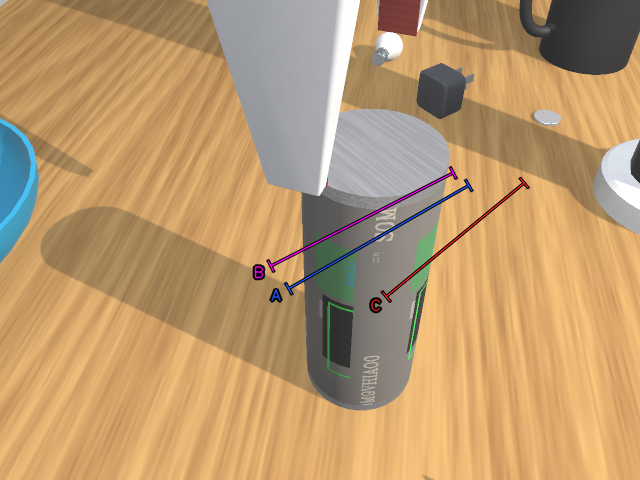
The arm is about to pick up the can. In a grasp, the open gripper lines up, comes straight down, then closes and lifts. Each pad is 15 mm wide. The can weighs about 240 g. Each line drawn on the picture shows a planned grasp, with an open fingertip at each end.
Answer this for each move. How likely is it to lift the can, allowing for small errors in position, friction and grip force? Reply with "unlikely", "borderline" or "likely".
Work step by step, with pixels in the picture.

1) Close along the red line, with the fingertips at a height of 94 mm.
Open fingertips: (386, 296) and (524, 182)
Way in: clear.
The fingers overlap it by 40 mm from their tips.
They only catch its edge, so the first finger pushes it aside.
Answer: unlikely
